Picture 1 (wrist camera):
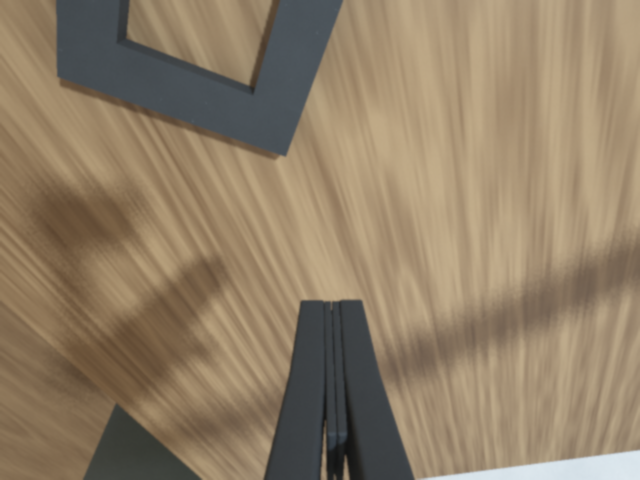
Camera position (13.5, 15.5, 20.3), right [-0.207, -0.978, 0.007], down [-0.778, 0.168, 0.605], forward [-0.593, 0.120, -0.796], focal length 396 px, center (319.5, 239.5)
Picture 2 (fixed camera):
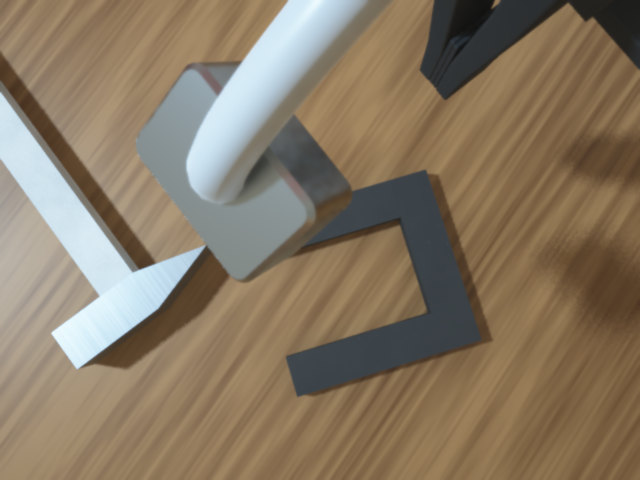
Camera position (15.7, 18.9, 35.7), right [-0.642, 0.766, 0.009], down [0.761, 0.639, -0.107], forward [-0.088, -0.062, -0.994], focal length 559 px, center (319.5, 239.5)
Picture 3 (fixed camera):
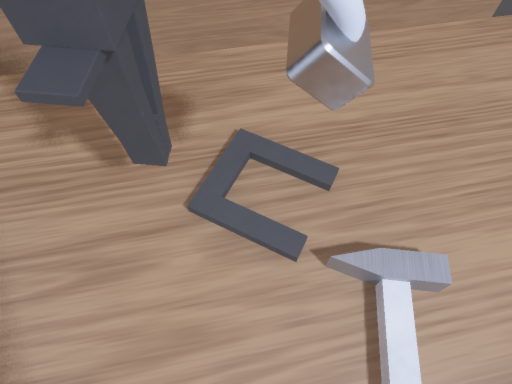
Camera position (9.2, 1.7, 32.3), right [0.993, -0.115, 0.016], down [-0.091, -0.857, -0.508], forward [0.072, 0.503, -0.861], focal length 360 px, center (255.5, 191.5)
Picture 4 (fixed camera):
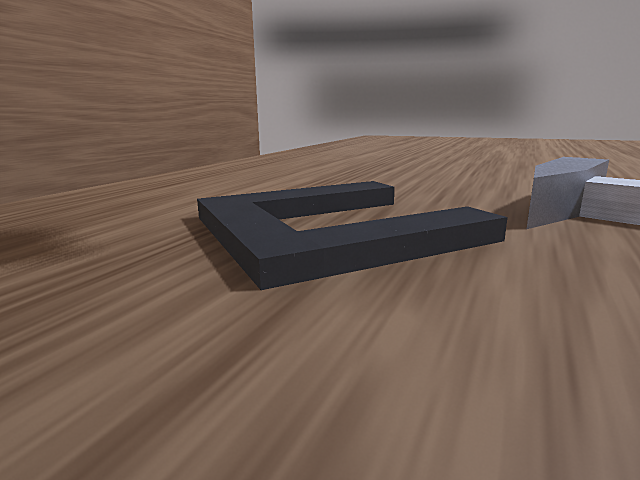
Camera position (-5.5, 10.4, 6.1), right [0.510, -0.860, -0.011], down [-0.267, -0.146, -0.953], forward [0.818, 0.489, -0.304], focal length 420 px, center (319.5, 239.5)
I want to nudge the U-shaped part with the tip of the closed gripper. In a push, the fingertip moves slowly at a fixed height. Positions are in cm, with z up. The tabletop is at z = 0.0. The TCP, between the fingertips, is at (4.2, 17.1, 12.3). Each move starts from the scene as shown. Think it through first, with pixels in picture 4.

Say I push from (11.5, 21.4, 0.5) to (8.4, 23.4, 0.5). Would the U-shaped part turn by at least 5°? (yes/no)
Center of mass: (318, 220)
Path: (304, 223) to (232, 233)
The line of the push goes through the center of mass.
That leaves almost no lever to turn it.
Answer: no

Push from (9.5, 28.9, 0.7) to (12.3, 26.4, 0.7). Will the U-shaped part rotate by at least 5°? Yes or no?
Center of mass: (318, 220)
Path: (168, 210) to (237, 205)
Looking along the push, its line passes 4.2 cm left of the center of mass.
Pushing on the left turns it clockwise.
Answer: Yes

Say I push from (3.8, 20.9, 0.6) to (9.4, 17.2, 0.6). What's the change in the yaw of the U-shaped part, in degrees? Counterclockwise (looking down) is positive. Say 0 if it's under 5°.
Center of mass: (318, 220)
Path: (195, 273) to (363, 244)
Looking along the push, its line passes 4.6 cm right of the center of mass.
Pushing on the right turns it counterclockwise.
Answer: 32

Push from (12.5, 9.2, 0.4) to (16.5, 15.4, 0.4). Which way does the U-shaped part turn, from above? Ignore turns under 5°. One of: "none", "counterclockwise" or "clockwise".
Center of mass: (318, 220)
Path: (591, 259) to (452, 216)
Looking along the push, its line passes 6.8 cm right of the center of mass.
Pushing on the right turns it counterclockwise.
Answer: counterclockwise
